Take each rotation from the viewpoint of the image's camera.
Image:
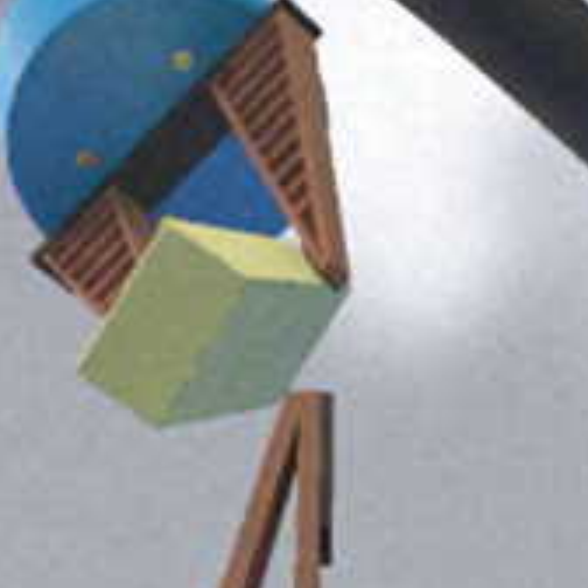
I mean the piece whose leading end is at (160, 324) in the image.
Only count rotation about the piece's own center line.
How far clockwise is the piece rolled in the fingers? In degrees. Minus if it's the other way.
-13
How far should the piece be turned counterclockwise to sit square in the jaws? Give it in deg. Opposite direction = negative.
-13
